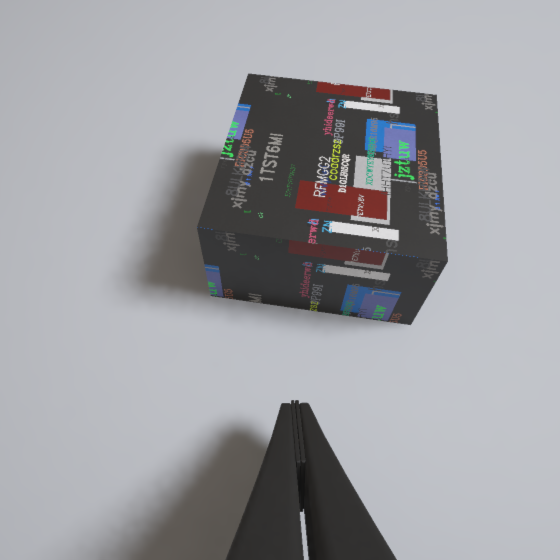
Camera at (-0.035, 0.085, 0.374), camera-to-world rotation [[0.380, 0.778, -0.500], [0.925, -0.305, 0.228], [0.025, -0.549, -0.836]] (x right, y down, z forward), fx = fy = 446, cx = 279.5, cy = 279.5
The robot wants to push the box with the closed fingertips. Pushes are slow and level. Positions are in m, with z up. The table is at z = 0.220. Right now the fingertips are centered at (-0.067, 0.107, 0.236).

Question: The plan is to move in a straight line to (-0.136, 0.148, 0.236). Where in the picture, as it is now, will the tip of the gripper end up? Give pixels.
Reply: (319, 224)

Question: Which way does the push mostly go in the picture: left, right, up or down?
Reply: up

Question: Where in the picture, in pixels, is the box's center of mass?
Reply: (325, 193)

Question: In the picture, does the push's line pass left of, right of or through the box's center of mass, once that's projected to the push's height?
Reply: Through it

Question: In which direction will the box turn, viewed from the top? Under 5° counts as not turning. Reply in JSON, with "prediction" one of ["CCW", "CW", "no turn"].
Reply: {"prediction": "no turn"}

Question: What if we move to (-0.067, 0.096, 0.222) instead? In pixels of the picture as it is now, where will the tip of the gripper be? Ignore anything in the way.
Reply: (260, 448)

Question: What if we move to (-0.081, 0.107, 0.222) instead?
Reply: (276, 397)

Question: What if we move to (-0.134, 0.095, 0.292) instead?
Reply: (167, 149)
